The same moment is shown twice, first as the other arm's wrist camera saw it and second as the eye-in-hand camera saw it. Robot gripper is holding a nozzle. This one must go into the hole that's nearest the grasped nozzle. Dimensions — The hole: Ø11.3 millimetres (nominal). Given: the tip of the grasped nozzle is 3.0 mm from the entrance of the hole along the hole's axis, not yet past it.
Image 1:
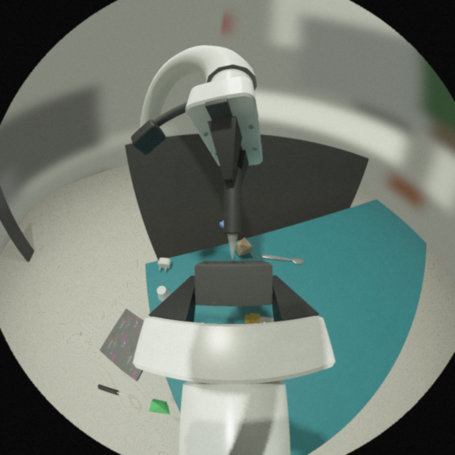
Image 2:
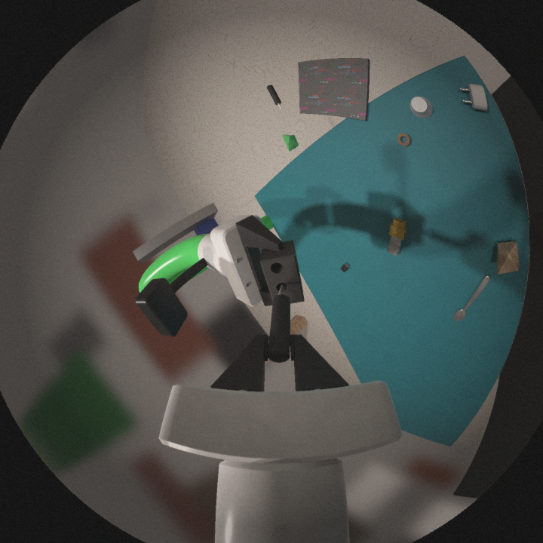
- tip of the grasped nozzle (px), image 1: (232, 258)
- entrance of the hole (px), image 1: (238, 262)
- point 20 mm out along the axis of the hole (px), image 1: (238, 237)
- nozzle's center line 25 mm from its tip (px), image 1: (232, 227)
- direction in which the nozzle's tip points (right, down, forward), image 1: [-0.01, 1.00, -0.09]
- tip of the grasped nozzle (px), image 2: (282, 285)
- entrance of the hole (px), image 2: (281, 287)
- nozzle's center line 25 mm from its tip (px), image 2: (281, 304)
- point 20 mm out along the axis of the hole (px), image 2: (282, 301)
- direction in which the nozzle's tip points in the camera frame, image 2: [0.05, -0.56, 0.82]
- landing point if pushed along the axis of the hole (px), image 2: (282, 283)
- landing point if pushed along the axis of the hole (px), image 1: (232, 262)
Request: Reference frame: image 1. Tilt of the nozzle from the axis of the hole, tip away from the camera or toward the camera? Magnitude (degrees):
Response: away, 2°
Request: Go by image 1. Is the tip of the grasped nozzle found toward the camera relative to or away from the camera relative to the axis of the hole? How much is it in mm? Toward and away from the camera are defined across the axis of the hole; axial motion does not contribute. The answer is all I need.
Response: away, 1.3 mm
